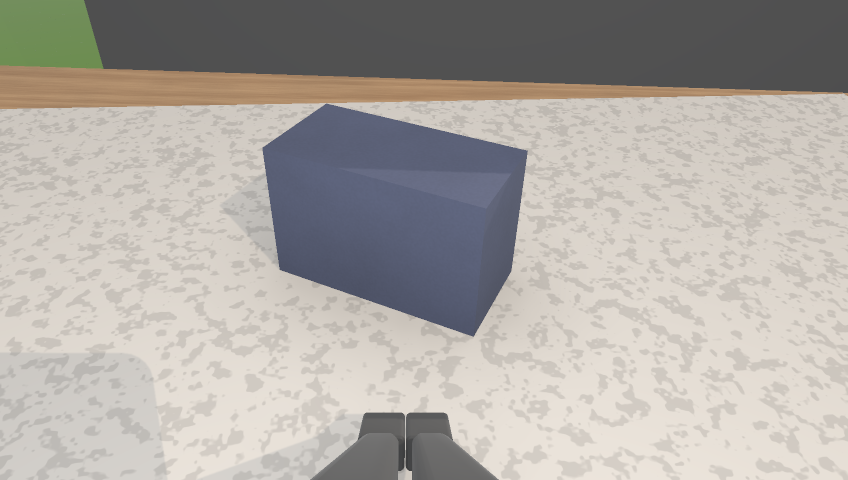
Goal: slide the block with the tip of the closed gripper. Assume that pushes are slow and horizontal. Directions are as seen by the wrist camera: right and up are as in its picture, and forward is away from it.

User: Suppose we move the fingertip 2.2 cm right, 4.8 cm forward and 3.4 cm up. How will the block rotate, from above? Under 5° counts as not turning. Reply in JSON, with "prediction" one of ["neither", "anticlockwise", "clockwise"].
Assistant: {"prediction": "anticlockwise"}

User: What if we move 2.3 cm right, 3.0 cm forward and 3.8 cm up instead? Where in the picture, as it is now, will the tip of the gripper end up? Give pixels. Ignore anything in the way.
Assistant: [491, 261]

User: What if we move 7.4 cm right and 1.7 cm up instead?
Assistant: [724, 354]
